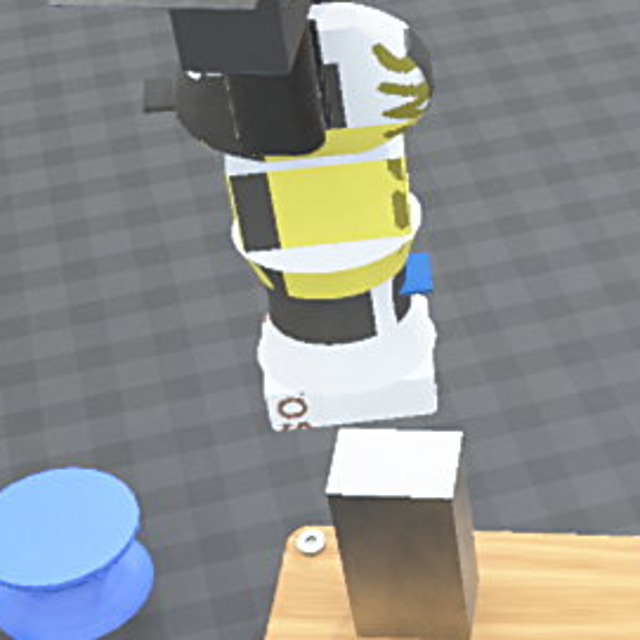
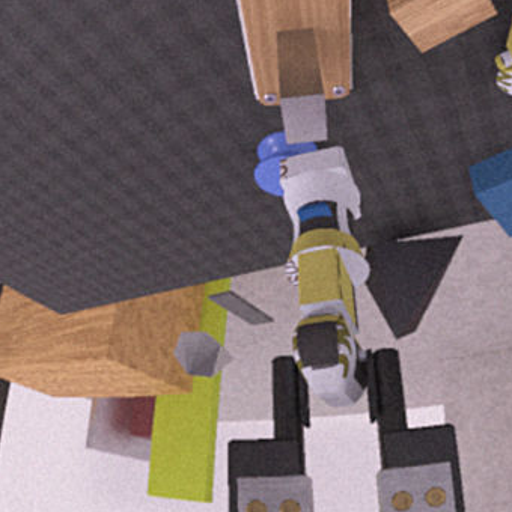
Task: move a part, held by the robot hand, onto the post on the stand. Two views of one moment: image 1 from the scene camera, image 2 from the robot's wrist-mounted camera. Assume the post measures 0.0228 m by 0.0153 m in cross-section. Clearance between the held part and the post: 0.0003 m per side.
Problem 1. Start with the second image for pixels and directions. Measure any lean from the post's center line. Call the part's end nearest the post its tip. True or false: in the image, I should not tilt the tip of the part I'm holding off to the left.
False

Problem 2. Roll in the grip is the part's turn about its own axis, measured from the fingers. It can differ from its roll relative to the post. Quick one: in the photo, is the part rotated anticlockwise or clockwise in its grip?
It's rotated anticlockwise in its grip.

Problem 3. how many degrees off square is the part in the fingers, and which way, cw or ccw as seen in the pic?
12° ccw

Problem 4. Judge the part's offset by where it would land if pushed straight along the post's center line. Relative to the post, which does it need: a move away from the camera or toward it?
toward

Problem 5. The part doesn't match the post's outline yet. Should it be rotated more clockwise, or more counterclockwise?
It should be rotated more clockwise.

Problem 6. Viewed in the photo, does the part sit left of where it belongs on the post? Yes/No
No

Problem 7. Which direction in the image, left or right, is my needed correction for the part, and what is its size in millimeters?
Left, 3 mm
